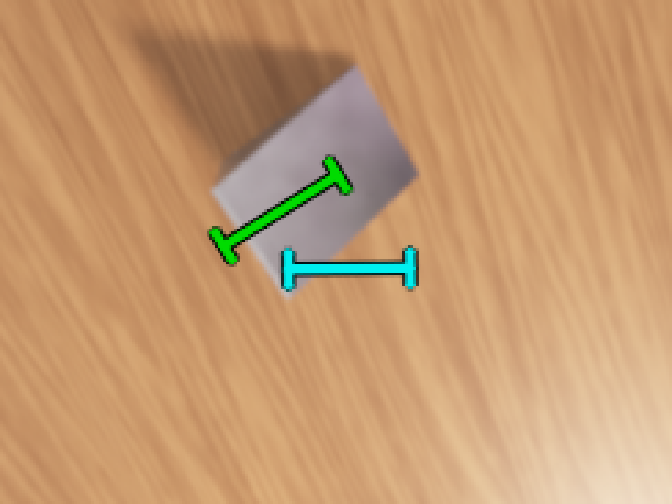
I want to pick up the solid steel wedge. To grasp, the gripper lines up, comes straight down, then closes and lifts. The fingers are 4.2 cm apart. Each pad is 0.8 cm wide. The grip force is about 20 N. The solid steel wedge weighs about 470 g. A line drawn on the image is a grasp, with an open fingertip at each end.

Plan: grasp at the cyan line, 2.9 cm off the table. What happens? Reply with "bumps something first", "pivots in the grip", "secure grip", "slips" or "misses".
bumps something first
